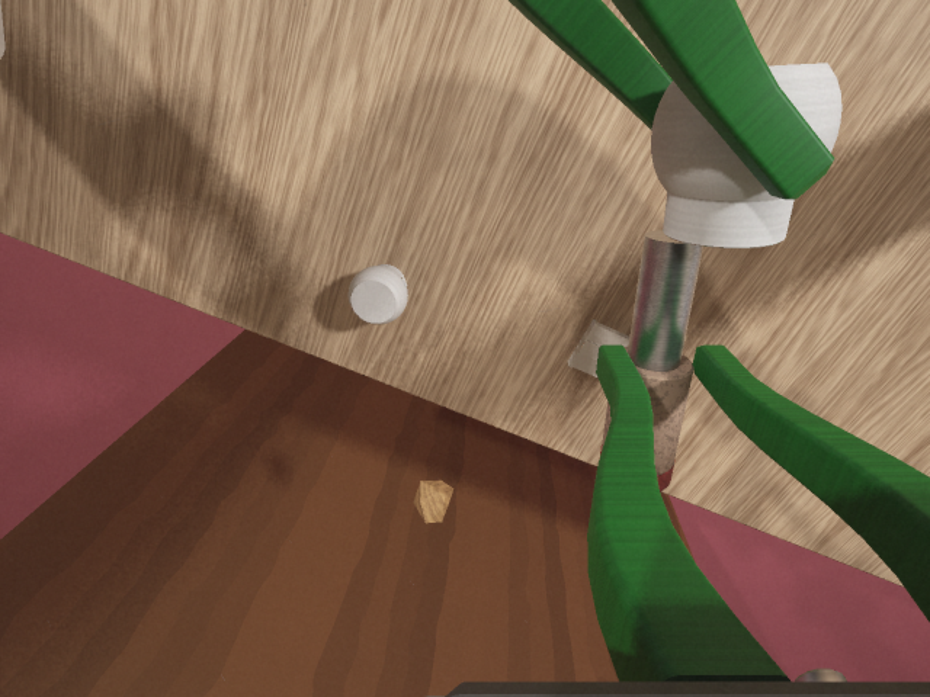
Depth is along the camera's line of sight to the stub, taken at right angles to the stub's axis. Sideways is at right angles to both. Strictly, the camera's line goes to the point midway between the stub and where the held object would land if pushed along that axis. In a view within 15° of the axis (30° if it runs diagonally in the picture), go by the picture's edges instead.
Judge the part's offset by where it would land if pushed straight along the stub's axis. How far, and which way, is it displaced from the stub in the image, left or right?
10 mm right

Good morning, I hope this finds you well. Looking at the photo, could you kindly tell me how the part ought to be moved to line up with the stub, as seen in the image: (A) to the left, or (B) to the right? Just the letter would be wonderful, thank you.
A

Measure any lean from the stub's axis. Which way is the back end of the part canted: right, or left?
It's canted left.

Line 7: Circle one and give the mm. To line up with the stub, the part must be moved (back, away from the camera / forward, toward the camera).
Back, away from the camera, 8 mm

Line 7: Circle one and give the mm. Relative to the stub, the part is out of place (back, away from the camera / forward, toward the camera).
Forward, toward the camera, 8 mm

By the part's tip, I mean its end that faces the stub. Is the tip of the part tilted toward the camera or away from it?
away
